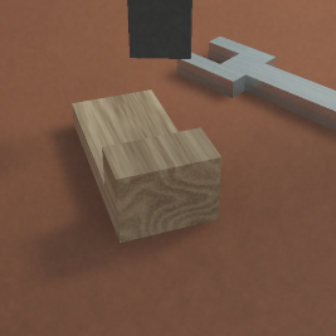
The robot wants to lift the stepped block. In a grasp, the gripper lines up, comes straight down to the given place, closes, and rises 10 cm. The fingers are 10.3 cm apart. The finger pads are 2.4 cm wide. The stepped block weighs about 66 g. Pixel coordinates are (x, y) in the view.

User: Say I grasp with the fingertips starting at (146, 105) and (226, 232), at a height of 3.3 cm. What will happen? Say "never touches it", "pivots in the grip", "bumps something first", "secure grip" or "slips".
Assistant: secure grip
